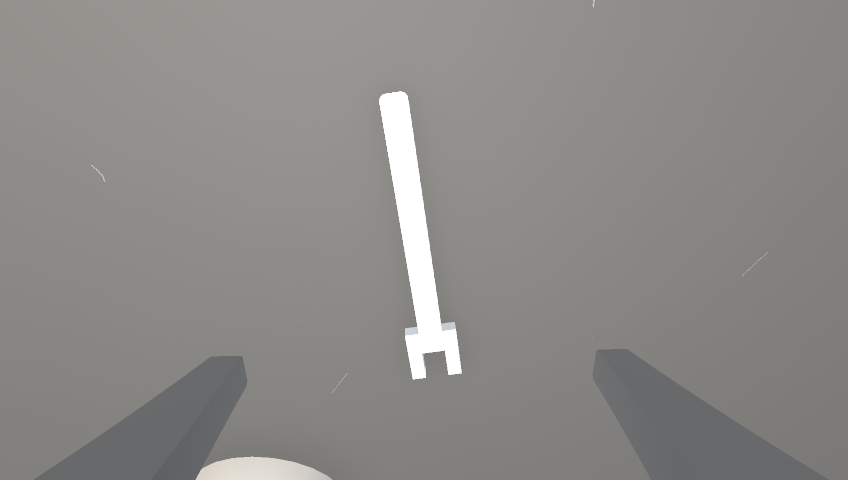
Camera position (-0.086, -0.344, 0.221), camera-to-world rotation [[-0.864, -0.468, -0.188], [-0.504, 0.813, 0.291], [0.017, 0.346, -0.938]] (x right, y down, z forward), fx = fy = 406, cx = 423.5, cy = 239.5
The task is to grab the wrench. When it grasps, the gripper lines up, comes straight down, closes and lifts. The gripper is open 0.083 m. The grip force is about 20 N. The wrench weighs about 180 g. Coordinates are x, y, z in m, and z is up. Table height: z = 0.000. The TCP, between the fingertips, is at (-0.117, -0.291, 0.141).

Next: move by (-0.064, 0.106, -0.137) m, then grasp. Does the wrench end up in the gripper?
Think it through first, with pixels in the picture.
Open fingertips: (358, 390) and (484, 388)
Their height above the table: 0.004 m
Way in: clear.
Between the pads: nothing. They close 0.008 m to the side of it.
Answer: No
